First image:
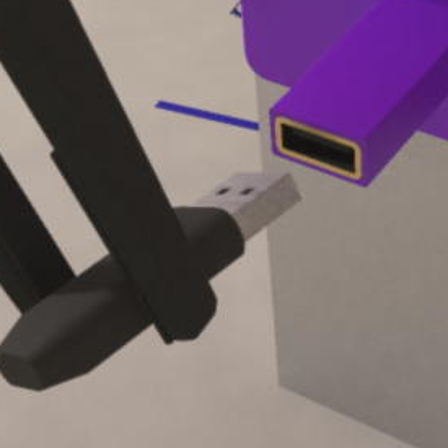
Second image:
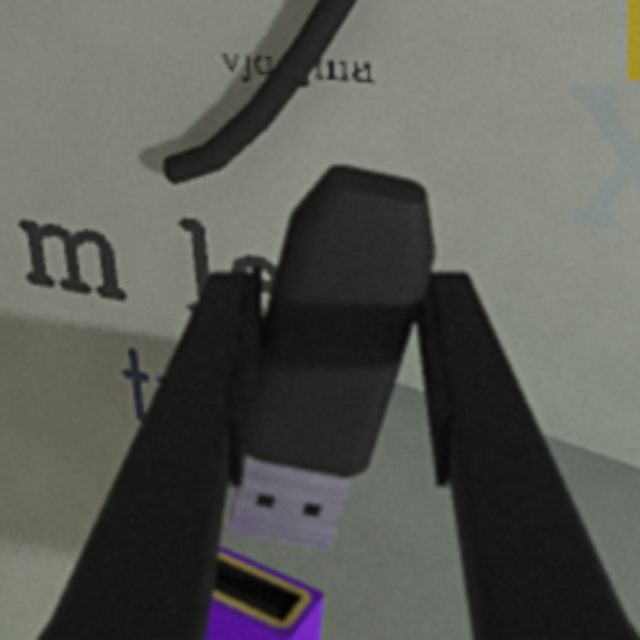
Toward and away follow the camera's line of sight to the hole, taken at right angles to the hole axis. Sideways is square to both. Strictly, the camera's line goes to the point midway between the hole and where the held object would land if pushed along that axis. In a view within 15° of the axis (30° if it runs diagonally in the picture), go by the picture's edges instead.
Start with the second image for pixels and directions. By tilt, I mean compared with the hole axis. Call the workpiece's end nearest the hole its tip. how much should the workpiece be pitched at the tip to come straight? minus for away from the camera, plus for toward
+5°

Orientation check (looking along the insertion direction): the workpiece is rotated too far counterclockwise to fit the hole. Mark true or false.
True

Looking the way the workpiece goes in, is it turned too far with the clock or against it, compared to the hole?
Against it

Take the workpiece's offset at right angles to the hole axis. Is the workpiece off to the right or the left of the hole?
It's off to the right.

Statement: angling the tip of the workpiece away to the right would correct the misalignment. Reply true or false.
true

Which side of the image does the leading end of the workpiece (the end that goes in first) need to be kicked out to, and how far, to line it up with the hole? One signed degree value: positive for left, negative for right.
-9°
